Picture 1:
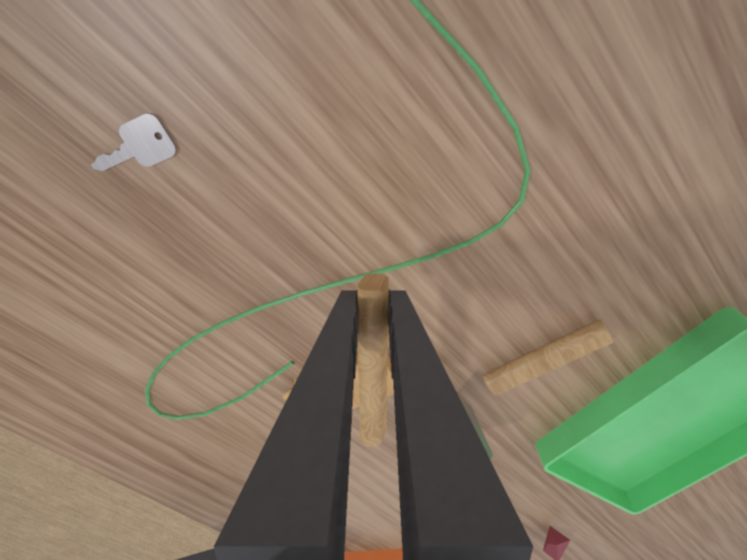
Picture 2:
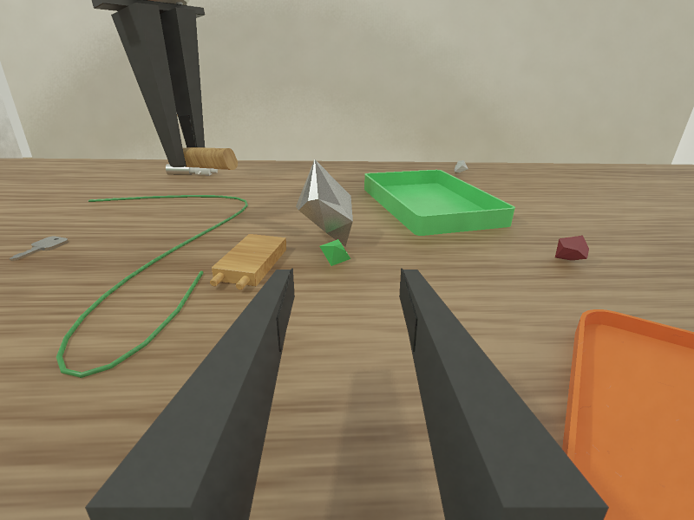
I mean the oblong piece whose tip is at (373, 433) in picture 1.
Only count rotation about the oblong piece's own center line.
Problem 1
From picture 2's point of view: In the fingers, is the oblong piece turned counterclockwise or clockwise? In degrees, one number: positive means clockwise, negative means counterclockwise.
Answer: -15
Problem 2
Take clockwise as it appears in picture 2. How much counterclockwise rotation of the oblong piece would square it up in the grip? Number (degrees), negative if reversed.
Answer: -15
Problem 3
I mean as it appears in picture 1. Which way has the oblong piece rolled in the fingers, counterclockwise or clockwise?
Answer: clockwise
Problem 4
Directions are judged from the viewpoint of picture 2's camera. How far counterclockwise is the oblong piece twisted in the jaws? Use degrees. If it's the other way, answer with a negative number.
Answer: 15
